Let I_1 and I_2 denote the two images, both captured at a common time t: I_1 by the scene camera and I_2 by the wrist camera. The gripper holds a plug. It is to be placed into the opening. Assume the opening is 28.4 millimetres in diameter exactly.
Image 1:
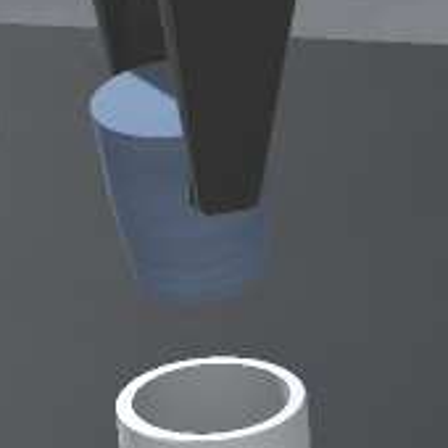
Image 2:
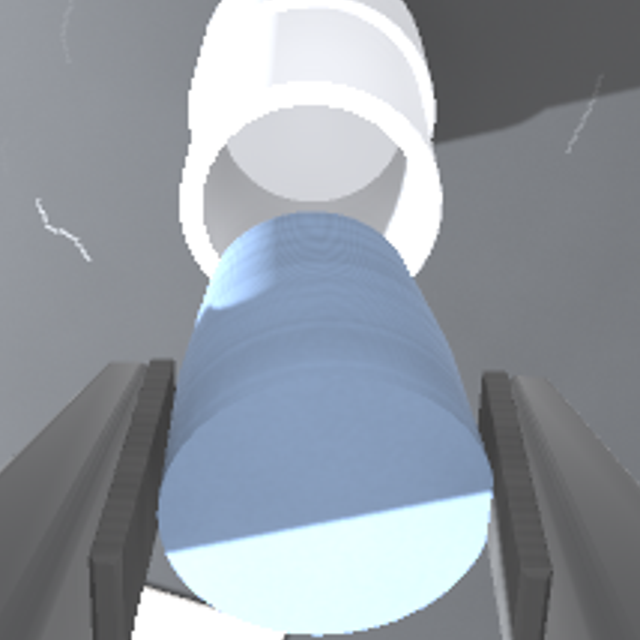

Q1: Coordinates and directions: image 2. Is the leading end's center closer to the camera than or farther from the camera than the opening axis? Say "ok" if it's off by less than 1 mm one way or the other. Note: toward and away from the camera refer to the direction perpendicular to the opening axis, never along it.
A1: ok

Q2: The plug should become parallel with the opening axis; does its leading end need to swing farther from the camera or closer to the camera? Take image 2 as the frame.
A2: Farther

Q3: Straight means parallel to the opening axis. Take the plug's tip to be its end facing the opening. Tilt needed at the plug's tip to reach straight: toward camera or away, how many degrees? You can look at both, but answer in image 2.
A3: Away, 5°

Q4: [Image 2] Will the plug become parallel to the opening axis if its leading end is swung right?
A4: Yes
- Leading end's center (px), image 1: [202, 269]
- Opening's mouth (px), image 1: [211, 397]
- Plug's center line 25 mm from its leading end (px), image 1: [183, 144]
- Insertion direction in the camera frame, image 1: [0.00, 0.89, 0.45]
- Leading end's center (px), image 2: [310, 301]
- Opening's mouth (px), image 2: [311, 208]
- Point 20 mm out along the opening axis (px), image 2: [310, 279]
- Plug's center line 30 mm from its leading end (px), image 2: [325, 482]
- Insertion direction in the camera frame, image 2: [-0.04, -0.44, 0.90]
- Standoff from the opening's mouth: 25.4 mm
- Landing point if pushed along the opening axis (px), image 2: [311, 208]
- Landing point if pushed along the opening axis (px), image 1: [211, 397]

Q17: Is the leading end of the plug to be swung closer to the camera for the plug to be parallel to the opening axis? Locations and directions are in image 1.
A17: Yes

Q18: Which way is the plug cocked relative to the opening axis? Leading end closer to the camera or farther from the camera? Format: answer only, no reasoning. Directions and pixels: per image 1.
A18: Farther
